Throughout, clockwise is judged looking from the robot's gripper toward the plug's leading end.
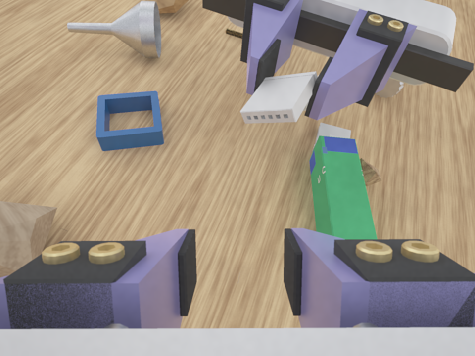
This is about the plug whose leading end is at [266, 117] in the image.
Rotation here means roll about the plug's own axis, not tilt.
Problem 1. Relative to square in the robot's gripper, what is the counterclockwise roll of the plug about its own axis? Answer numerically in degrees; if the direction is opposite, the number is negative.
-28.4
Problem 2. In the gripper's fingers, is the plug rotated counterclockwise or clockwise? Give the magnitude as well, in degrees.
Clockwise, 28.4°
